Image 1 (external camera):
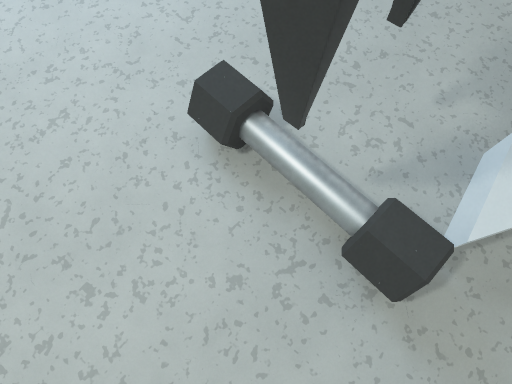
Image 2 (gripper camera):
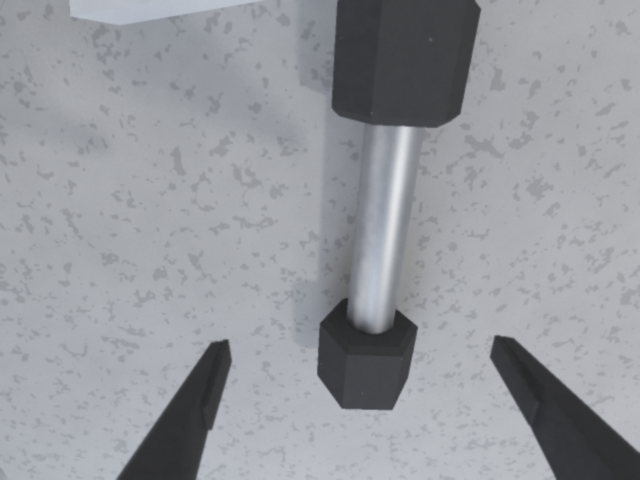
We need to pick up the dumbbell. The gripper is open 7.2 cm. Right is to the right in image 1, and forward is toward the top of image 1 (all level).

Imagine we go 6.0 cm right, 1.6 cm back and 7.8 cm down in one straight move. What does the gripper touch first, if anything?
The dumbbell
